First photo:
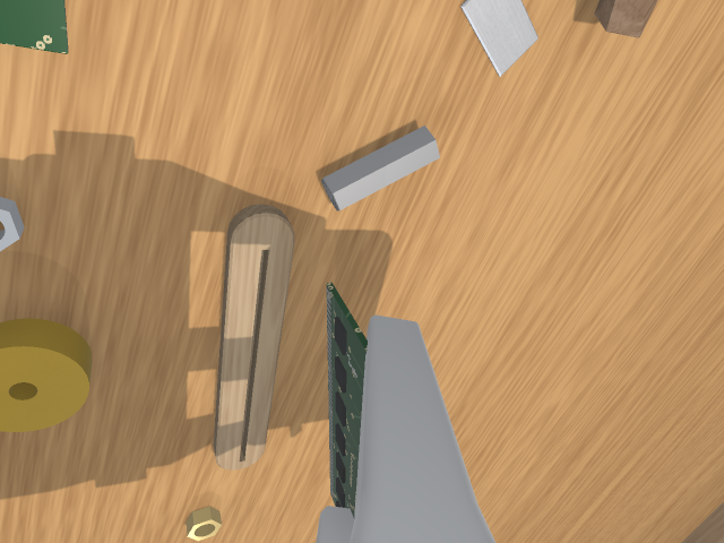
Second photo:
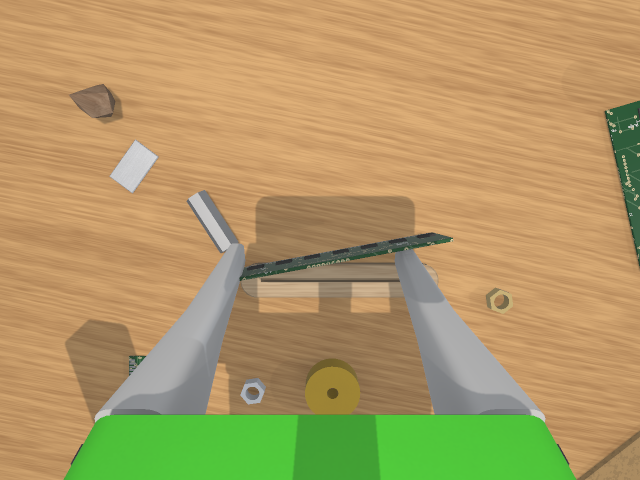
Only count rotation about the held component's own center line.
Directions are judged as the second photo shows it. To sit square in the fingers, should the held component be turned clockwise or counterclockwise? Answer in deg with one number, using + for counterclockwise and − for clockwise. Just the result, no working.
-11
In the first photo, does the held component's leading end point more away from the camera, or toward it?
away
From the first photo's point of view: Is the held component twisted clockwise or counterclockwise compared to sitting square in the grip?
counterclockwise
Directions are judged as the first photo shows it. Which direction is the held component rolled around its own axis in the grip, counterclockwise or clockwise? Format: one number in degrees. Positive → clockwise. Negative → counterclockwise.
-11
